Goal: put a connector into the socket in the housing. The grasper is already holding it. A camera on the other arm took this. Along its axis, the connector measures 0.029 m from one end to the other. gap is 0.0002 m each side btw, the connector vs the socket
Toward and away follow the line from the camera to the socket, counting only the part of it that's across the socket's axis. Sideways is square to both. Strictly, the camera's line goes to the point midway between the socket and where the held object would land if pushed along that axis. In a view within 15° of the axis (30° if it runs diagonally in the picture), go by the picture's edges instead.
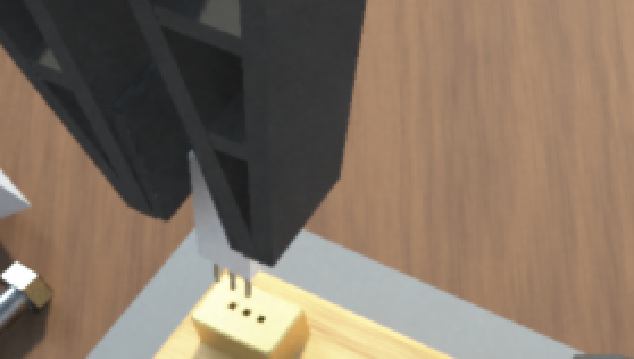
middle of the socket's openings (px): (246, 312)
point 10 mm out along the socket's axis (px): (232, 274)
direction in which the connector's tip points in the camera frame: [-0.19, 0.56, 0.81]
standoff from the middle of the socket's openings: 7.4 mm
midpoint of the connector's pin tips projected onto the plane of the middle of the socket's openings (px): (244, 316)
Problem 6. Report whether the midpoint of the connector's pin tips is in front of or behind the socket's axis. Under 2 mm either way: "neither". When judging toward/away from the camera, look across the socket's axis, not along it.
neither
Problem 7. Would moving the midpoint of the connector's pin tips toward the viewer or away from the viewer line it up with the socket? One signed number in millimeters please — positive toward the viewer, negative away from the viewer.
-0.5
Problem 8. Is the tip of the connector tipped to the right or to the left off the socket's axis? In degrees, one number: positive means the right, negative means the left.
-9.8
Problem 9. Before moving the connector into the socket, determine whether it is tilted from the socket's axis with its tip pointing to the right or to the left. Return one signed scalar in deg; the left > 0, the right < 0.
9.8
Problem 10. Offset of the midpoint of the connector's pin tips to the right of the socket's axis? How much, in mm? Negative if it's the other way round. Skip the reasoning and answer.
-0.6
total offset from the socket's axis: 0.8 mm
